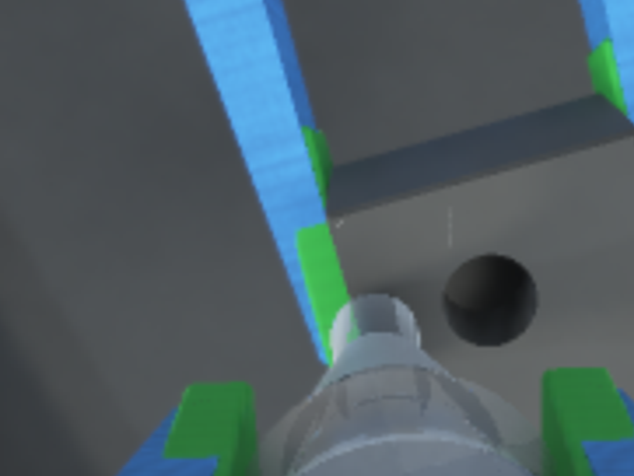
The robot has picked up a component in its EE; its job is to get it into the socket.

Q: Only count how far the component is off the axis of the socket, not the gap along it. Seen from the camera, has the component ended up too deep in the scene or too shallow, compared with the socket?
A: Too deep

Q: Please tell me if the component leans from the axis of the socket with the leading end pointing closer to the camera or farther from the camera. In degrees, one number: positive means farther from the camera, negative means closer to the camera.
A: -1

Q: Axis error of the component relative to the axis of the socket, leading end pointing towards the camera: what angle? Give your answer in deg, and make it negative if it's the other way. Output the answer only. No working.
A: 1
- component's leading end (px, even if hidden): [374, 334]
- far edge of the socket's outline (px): [495, 346]
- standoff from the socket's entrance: 1.3 mm
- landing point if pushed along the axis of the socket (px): [374, 330]
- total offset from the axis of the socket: 11.6 mm
